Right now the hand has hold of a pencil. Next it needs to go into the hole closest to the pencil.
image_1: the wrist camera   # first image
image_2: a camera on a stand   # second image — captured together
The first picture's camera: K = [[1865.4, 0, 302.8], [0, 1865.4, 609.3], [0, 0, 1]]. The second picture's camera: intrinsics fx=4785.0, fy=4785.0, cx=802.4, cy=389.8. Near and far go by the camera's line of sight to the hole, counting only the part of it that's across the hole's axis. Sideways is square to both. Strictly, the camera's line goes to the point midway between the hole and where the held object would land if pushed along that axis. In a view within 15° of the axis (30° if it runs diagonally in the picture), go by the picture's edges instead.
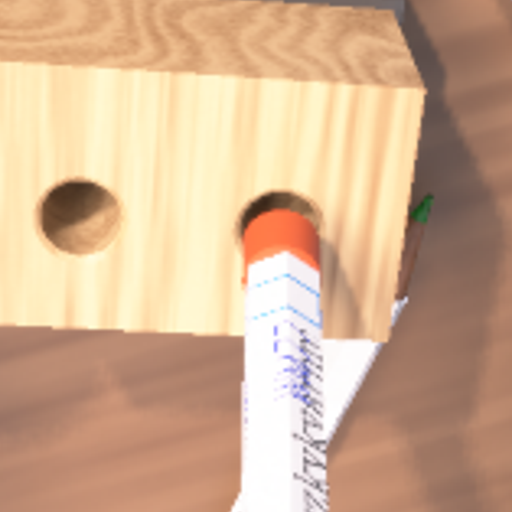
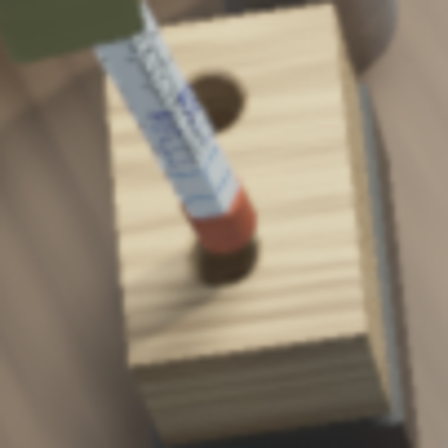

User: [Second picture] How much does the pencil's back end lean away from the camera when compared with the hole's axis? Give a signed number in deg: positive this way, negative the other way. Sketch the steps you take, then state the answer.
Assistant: If it were straight, the pencil would be seen about 28° from end-on
It's seen about 34° from end-on
Its back end leans 34 - 28 = 6° away from the camera, so its leading end points toward the camera
Answer: 6
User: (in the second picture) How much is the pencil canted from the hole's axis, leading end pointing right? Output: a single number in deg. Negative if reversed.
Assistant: 5
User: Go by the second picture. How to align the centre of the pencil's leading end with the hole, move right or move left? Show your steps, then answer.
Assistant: Leading end at [228, 228], hole at [222, 253]
Gap along the axis ≈ 5.2 mm
Pushed straight in, it lands at [235, 247]
Its miss has a component of 13.9 px right
Scale that way ≈ 8.56 px/mm
Offset = 13.9 / 8.56 = 1.6 mm
Answer: left
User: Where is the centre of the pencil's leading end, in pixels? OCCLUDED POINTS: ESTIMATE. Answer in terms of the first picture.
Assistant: [281, 239]
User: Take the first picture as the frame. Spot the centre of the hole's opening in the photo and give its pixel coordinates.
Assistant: [280, 231]
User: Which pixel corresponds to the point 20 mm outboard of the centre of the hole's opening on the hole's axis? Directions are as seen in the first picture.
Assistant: [299, 323]
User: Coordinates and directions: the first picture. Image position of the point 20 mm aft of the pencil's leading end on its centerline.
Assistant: [282, 353]
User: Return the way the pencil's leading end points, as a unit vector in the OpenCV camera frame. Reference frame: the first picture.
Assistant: [-0.01, -0.67, 0.75]
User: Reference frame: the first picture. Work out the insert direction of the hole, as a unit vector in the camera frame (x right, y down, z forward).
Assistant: [-0.10, -0.59, 0.80]
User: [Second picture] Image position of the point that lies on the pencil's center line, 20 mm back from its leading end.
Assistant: [181, 140]
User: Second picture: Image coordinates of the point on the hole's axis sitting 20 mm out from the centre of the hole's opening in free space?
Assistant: [194, 176]
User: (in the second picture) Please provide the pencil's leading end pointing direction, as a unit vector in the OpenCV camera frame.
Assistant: [0.16, 0.46, 0.87]
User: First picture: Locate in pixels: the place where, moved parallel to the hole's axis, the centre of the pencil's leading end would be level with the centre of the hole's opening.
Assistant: [276, 217]
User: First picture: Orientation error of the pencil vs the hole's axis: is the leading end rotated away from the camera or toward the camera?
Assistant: toward
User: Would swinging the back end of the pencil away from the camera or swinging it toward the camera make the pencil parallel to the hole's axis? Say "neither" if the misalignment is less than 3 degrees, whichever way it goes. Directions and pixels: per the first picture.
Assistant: toward
